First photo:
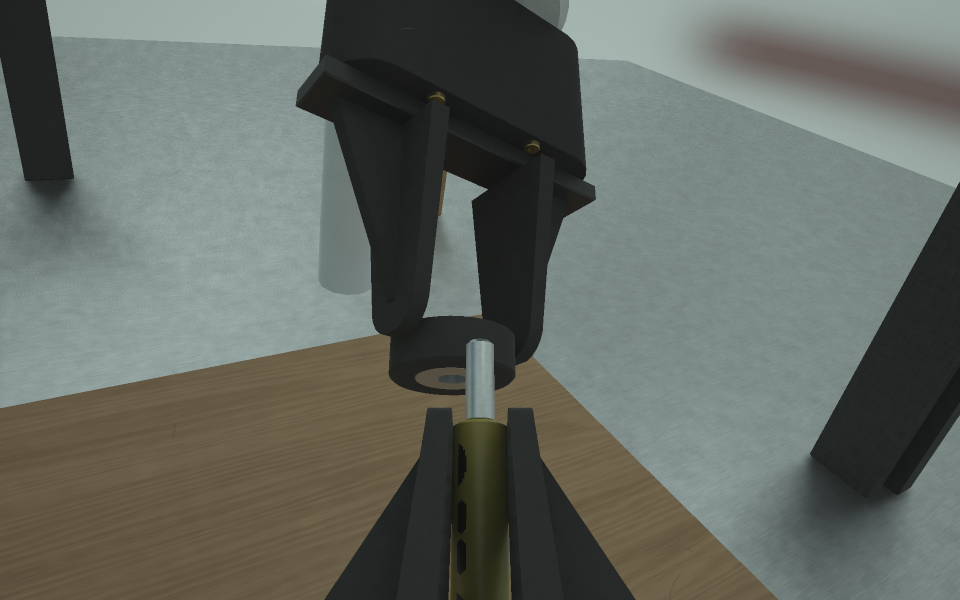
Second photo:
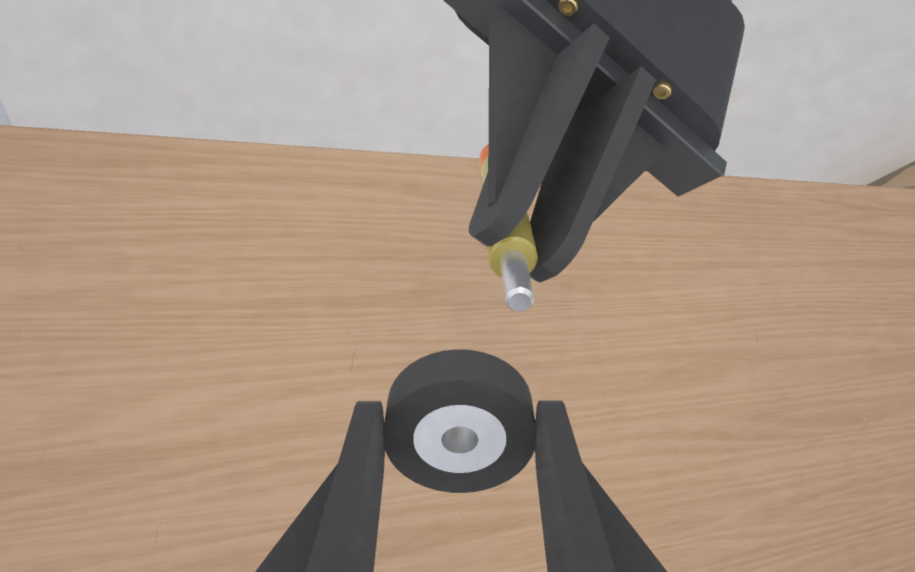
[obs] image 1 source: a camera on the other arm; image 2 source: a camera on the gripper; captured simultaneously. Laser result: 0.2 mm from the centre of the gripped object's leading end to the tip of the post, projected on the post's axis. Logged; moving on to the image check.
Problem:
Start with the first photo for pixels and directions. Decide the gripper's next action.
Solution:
Move the gripped object 6.4 mm right and 29.0 mm towards the camera. Then guide it straight on.
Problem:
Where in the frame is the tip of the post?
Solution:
(480, 342)
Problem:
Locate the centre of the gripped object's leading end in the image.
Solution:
(452, 379)
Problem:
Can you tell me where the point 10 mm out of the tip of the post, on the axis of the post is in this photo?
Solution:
(480, 299)
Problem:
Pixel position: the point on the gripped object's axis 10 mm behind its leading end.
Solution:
(452, 342)
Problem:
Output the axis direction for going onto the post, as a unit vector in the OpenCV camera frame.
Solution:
[0.00, 0.92, -0.39]
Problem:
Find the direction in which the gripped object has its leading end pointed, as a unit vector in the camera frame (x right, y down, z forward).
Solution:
[0.00, 0.92, -0.40]
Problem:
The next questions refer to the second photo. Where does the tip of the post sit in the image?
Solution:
(519, 302)
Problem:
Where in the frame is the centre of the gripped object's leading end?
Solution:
(459, 404)
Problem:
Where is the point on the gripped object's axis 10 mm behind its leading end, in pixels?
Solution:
(459, 437)
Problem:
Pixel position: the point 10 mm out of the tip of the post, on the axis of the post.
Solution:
(524, 330)
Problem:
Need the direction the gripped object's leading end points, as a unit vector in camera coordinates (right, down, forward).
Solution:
[0.00, -0.52, 0.85]
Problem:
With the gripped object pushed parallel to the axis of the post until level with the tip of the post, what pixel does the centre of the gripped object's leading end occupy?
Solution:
(459, 404)
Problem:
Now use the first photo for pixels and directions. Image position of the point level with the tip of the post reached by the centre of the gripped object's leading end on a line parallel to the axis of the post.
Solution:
(452, 380)
